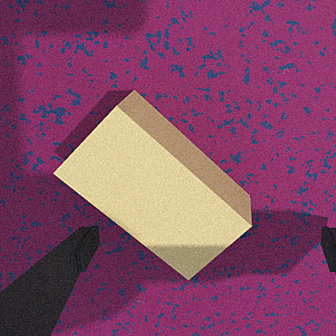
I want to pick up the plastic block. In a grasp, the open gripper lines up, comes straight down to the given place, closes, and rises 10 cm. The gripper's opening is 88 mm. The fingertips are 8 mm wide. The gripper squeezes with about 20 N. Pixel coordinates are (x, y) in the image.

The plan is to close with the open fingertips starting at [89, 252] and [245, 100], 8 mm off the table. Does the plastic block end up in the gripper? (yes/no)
yes
